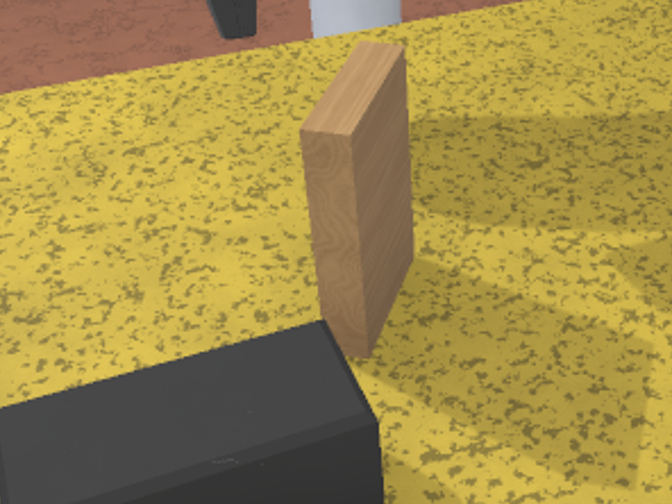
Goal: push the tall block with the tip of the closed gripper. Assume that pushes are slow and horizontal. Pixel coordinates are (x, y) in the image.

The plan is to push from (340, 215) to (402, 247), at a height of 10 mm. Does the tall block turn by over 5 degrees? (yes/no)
yes
